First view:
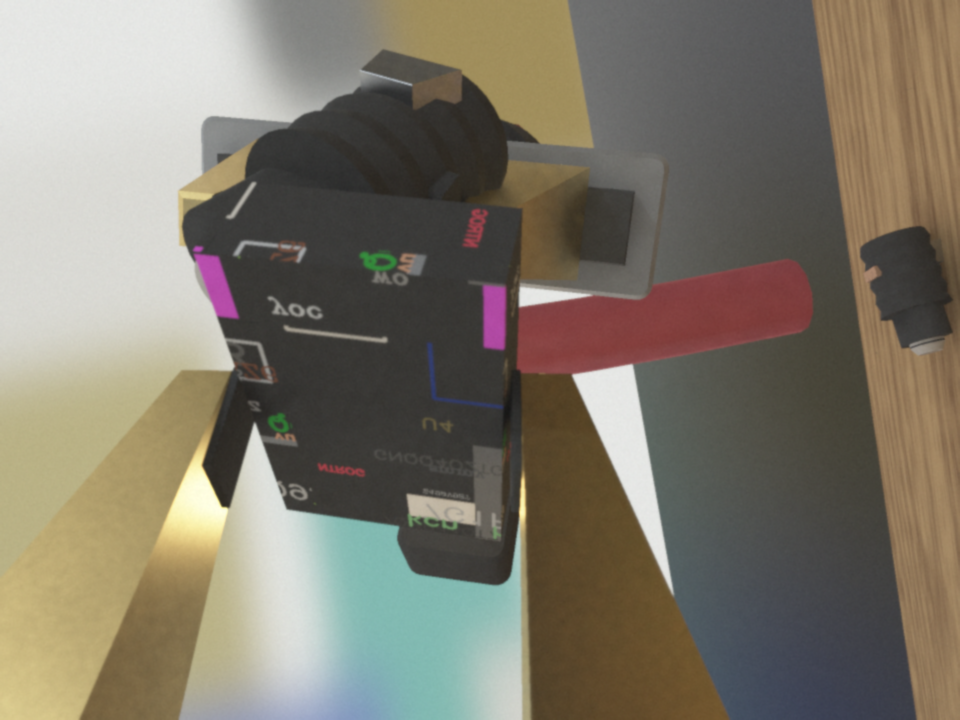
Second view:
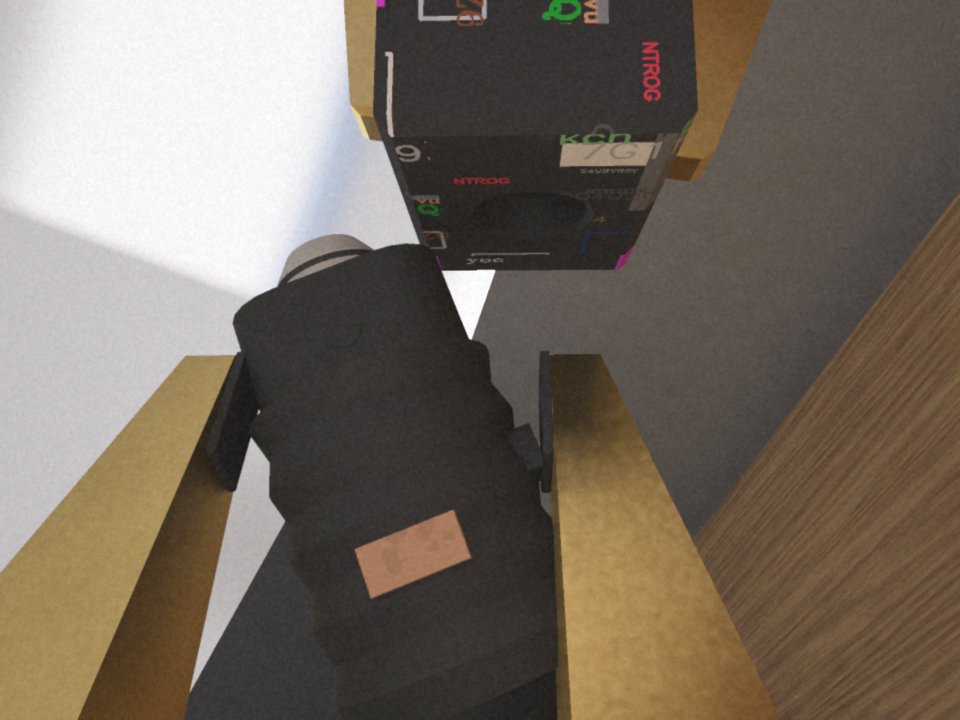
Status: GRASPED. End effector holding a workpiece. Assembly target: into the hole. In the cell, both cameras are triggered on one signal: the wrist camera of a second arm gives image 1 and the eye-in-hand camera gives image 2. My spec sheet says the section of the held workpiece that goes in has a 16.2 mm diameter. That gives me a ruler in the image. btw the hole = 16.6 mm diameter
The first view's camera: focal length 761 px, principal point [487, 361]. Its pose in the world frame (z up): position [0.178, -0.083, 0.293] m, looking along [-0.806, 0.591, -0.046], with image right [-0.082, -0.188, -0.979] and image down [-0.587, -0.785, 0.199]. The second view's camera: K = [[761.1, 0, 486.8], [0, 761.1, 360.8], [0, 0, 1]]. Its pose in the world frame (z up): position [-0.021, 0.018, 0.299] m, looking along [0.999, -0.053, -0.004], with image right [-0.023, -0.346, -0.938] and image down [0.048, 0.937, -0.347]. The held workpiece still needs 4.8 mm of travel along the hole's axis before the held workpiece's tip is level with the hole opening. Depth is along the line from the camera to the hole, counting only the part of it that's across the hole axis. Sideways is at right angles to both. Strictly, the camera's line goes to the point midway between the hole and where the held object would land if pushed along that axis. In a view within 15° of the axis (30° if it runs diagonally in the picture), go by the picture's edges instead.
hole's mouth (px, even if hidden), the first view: [402, 340]
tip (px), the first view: [220, 287]
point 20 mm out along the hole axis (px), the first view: [430, 257]
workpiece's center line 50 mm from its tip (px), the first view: [406, 165]
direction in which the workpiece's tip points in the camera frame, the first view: [-0.52, 0.56, -0.65]
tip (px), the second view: [323, 255]
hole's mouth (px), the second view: [530, 217]
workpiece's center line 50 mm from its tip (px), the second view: [441, 583]
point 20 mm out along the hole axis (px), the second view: [531, 352]
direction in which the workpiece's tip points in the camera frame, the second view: [-0.36, -0.89, 0.27]
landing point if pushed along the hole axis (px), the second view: [324, 224]
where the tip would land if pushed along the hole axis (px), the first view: [208, 308]

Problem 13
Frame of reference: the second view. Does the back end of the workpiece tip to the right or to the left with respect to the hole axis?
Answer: right

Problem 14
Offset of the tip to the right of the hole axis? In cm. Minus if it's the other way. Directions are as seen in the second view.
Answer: -3.01

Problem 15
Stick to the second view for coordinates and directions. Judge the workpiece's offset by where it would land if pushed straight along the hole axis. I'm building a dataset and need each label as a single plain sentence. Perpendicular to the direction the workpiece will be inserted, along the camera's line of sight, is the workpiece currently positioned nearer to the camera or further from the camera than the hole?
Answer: It is positioned further from the camera.

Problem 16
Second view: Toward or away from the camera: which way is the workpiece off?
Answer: Away from the camera

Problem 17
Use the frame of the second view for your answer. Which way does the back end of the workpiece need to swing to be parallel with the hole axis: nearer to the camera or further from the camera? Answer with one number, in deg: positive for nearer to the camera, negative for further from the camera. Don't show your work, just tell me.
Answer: -9

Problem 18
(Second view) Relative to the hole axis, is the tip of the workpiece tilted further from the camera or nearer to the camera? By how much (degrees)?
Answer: further, 9°

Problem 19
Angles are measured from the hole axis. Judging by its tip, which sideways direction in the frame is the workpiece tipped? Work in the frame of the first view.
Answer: Left
